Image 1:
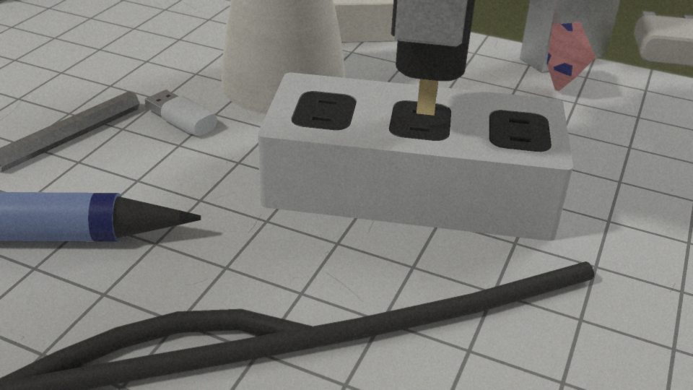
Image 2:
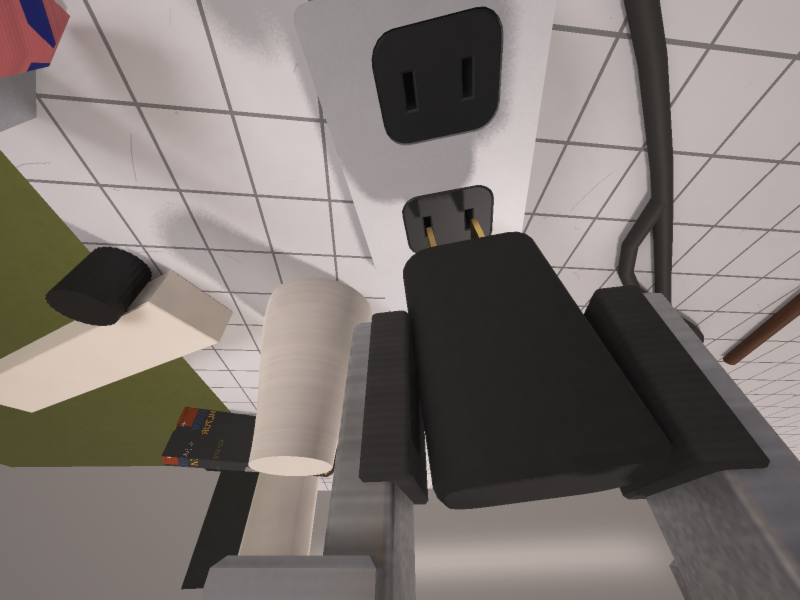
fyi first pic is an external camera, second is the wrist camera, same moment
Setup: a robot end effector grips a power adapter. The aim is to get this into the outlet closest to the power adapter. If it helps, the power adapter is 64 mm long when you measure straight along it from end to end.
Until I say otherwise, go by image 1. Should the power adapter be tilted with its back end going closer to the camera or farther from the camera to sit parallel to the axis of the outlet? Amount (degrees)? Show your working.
If it were straight, the power adapter would be seen about 61° from end-on
It's seen about 57° from end-on
Its back end leans 61 - 57 = 4° closer to the camera, so its leading end points farther from the camera
Answer: Farther, 4 deg

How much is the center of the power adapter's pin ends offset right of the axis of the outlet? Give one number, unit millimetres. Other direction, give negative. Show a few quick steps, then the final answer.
Leading end at x=426, y=104, outlet at x=420, y=119
Gap along the axis ≈ 6.6 mm
Pushed straight in, it lands at x=425, y=120
Its miss has a component of 4.4 px right
Scale that way ≈ 2.74 px/mm
Offset = 4.4 / 2.74 = 1.6 mm
Answer: 1.6

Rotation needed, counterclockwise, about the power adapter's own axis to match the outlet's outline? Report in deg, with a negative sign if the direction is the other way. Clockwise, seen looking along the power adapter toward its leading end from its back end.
1
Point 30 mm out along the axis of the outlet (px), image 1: x=428, y=44
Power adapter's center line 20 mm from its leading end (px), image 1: x=432, y=55
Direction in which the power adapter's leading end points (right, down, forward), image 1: [-0.02, 0.77, 0.64]
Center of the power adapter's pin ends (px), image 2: x=451, y=231
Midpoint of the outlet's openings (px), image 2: x=448, y=223
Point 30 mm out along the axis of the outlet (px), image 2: x=465, y=293
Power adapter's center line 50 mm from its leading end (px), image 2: x=510, y=394
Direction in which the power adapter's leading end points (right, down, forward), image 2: [-0.09, -0.73, 0.68]
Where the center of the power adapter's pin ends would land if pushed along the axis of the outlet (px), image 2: x=448, y=219

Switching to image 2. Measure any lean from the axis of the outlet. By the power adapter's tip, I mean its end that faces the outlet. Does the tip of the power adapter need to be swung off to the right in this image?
Yes.

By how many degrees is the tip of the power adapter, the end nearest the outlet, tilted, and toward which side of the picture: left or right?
4° to the left
